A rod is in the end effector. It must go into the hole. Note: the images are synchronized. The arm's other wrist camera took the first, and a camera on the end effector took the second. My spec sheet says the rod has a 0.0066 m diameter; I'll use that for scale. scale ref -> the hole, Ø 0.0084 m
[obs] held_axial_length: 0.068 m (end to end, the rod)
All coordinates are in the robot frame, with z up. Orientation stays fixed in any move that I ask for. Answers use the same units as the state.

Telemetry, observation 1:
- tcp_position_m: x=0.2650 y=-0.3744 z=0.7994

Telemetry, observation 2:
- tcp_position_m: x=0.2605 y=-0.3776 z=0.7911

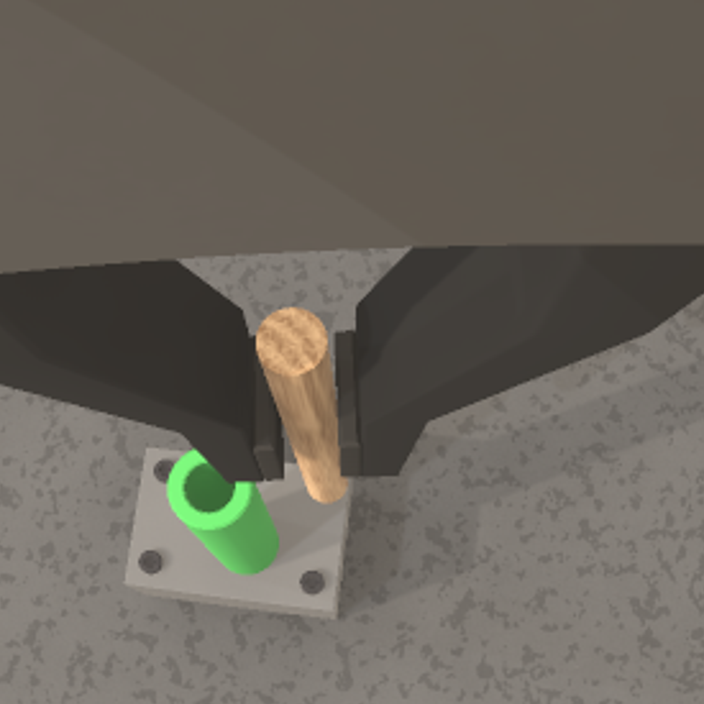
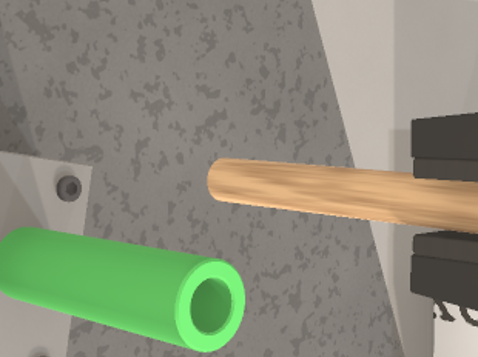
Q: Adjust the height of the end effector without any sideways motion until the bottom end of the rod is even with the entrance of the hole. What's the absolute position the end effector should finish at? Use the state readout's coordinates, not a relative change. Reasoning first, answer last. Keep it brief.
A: Now at x=0.2605 y=-0.3776 z=0.7911
Move by x=0.0000 y=0.0000 z=-0.0016
x: 0.2605 + 0.0000 = 0.2605
y: -0.3776 + 0.0000 = -0.3776
z: 0.7911 - 0.0016 = 0.7895
Final answer: x=0.2605 y=-0.3776 z=0.7895
